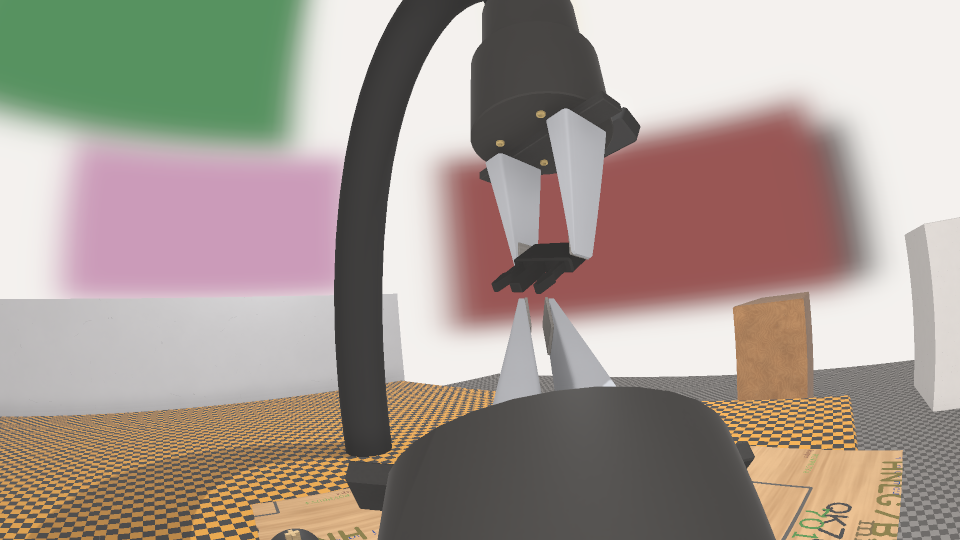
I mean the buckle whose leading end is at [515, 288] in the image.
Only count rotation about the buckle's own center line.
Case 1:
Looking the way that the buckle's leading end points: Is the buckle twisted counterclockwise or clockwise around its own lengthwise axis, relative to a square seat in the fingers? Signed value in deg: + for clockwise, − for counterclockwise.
-16.1
